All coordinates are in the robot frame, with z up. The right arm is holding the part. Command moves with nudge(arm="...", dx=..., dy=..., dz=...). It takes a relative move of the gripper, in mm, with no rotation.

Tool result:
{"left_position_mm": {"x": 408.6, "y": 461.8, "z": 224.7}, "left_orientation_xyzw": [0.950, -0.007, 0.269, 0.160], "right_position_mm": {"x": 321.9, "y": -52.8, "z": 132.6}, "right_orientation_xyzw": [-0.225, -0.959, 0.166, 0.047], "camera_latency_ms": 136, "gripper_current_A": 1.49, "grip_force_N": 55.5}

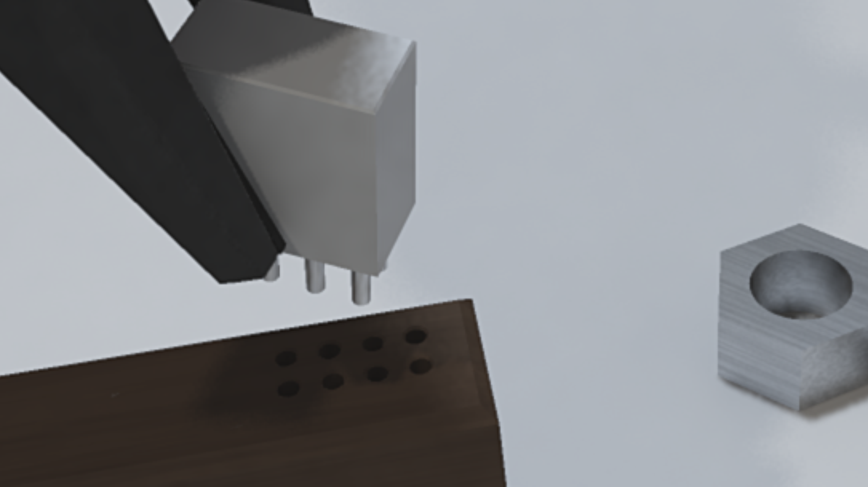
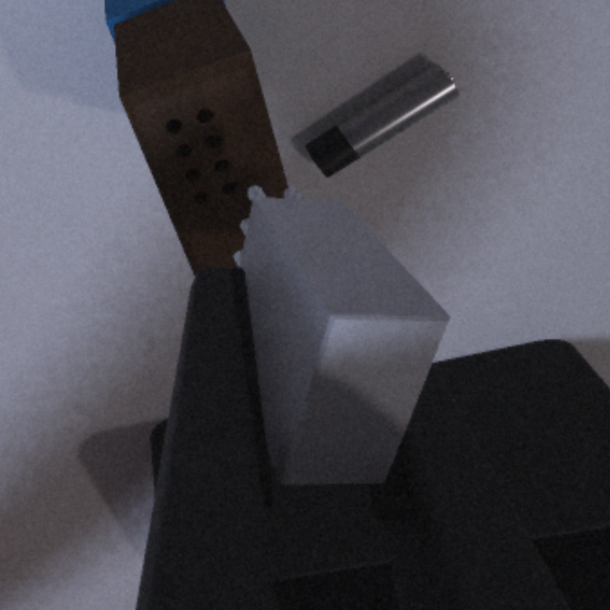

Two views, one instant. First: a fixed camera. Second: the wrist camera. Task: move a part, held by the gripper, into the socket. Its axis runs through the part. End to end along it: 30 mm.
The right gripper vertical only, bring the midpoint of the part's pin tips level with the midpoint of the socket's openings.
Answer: nudge(arm="right", dx=0.0, dy=0.0, dz=-19.6)
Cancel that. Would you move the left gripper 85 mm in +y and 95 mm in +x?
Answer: nudge(arm="left", dx=95.0, dy=85.0, dz=0.0)
